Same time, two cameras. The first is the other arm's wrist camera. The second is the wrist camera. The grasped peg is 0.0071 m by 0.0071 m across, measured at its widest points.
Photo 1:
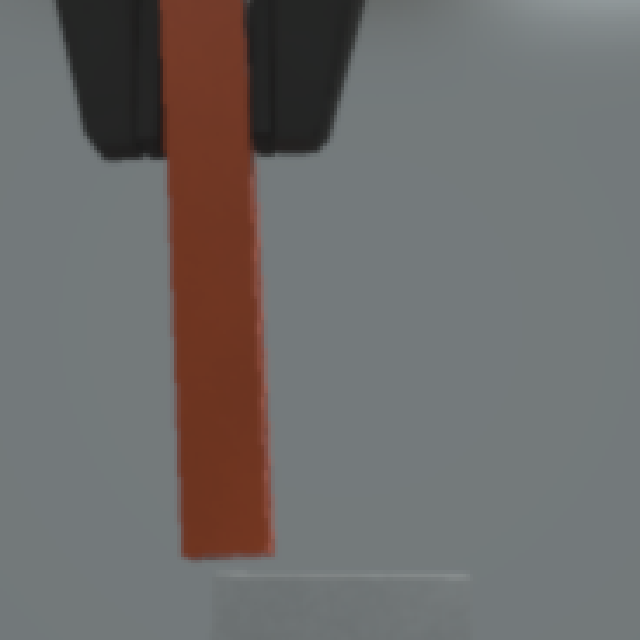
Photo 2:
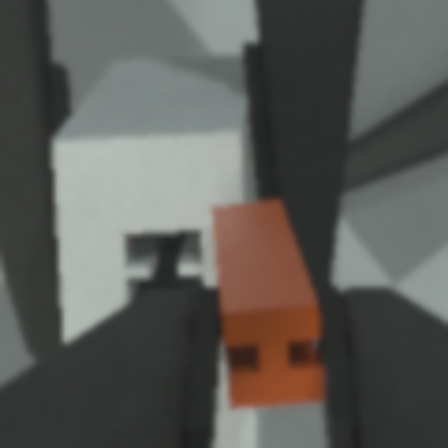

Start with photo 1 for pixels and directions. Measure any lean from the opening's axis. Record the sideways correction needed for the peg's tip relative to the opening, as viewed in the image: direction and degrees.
Left, 4°
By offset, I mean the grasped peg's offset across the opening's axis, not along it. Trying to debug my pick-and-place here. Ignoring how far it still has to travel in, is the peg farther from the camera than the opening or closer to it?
Closer
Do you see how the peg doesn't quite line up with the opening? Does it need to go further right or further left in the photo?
It needs to go further right.
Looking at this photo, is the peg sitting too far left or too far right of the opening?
It's sitting too far left.
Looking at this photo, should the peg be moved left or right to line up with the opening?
It should be moved right.
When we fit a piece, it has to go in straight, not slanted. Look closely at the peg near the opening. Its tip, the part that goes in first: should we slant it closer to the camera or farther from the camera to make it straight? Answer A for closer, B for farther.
A
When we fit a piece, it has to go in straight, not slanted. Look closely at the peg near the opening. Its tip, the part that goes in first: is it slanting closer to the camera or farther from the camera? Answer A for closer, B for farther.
B
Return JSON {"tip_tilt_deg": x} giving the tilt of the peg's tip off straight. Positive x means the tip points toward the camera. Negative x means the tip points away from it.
{"tip_tilt_deg": -3}
